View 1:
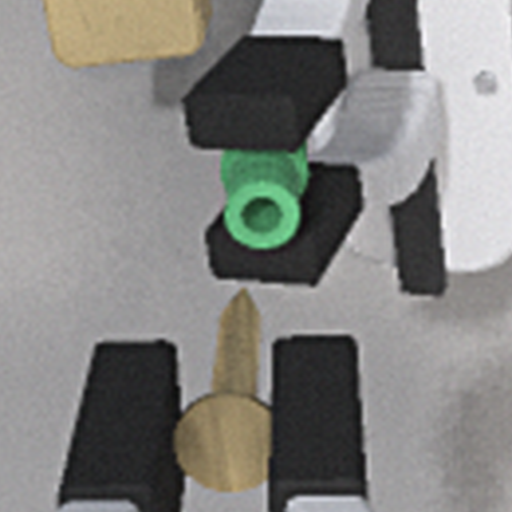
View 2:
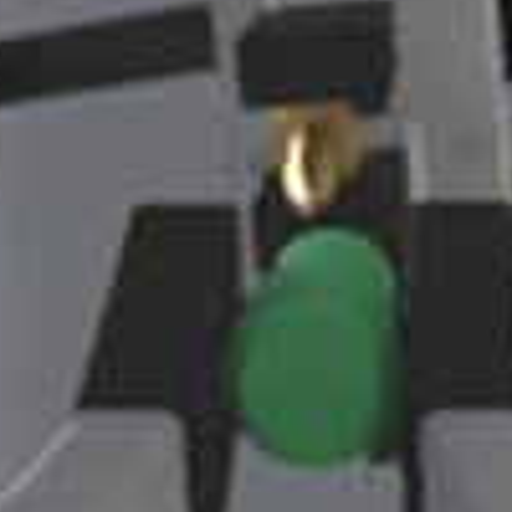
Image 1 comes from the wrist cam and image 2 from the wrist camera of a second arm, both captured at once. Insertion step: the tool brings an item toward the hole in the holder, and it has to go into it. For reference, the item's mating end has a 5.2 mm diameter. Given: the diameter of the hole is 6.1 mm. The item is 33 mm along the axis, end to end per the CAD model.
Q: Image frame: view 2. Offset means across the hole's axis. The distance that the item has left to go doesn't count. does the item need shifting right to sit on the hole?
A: yes

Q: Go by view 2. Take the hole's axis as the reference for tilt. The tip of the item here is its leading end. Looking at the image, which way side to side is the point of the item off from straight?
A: Right
